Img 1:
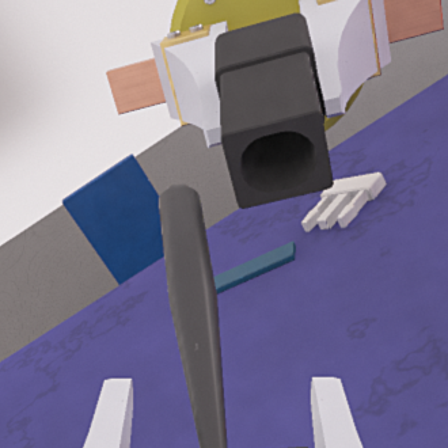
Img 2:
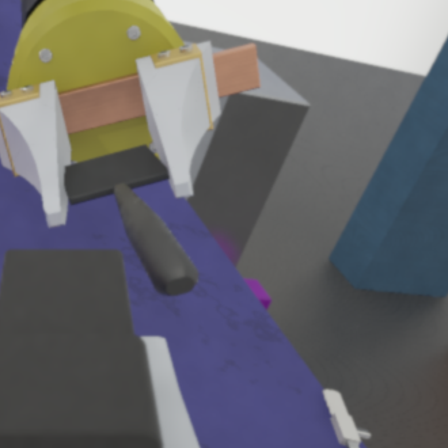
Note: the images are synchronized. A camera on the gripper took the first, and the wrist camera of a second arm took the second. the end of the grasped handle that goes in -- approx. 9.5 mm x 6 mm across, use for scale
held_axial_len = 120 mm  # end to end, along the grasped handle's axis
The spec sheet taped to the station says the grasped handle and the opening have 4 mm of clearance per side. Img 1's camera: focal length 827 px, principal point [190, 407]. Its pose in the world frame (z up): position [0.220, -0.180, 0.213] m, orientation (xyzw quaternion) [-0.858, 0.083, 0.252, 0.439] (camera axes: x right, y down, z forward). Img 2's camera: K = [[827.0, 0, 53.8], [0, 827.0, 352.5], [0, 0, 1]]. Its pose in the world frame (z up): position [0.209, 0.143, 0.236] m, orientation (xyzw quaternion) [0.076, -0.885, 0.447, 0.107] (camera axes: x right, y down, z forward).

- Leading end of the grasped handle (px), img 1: [178, 191]
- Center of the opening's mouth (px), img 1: [278, 162]
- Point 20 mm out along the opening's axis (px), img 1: [283, 206]
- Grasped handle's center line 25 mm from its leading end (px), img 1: [187, 255]
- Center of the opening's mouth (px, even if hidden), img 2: [63, 293]
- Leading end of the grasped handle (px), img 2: [180, 286]
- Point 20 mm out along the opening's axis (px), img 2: [63, 253]
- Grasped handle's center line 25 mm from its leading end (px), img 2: [156, 247]
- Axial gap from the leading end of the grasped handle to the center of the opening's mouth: 2.7 mm
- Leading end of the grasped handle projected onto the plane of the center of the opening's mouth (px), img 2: [182, 292]
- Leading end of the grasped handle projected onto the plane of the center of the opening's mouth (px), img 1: [178, 185]

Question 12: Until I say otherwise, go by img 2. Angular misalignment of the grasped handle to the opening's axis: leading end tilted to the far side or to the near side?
Near side

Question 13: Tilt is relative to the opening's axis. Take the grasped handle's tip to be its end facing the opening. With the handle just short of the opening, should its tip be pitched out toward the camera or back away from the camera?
Back away from the camera

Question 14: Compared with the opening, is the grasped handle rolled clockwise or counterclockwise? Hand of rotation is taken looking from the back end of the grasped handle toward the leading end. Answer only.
Clockwise

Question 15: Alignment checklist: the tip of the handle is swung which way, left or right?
right

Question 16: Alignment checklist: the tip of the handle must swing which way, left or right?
left

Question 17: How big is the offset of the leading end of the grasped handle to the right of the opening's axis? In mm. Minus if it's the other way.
+23.1

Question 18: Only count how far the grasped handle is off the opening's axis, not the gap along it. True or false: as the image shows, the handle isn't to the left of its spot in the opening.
True
